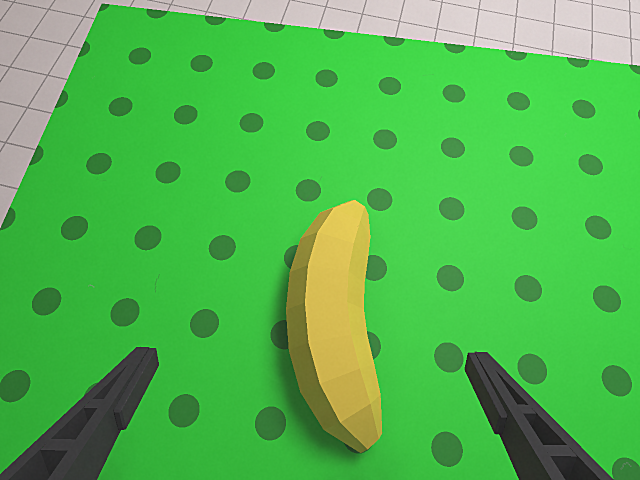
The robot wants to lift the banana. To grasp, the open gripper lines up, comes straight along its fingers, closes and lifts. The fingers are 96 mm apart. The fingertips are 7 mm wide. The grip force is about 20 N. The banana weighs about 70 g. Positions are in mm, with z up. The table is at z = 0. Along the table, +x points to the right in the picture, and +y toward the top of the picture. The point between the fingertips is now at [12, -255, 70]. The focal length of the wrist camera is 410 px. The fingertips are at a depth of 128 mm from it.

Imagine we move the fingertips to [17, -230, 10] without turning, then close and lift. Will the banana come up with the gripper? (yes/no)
yes

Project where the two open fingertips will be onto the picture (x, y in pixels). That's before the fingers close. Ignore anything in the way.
[220, 313] and [424, 317]

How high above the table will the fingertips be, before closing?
10 mm
